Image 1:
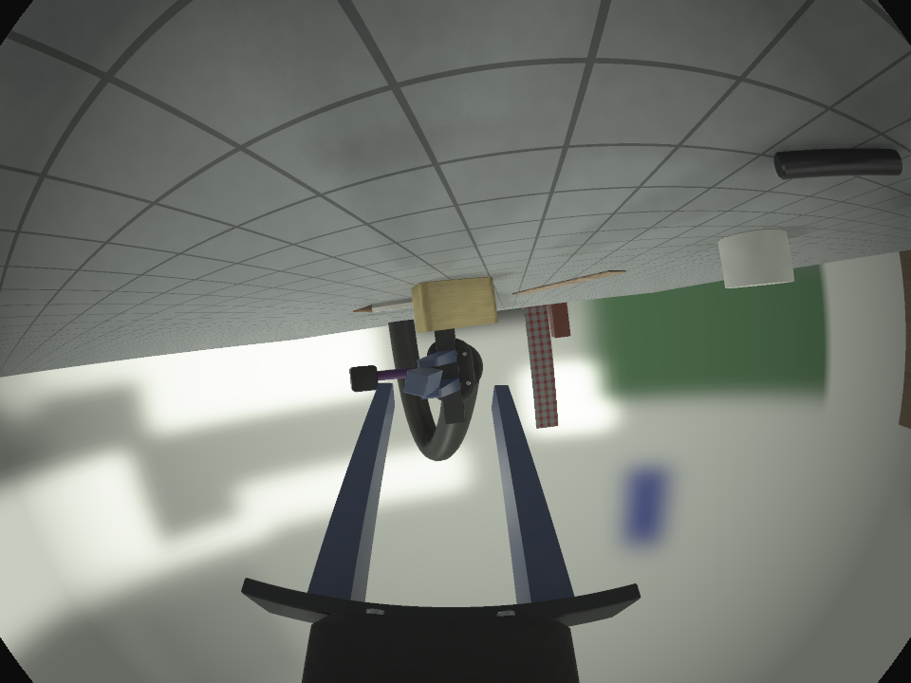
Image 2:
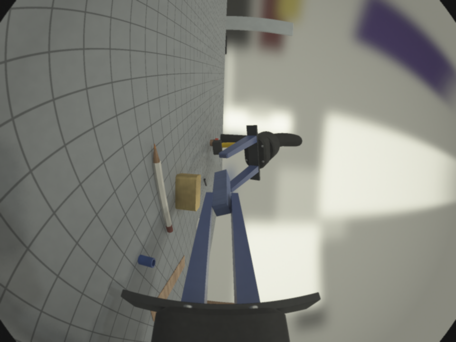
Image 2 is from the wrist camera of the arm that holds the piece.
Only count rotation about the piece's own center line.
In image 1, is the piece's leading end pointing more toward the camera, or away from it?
Toward
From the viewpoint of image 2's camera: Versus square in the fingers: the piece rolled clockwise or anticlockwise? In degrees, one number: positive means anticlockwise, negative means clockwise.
+19
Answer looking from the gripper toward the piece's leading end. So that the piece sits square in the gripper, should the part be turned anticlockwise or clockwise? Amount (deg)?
19° clockwise
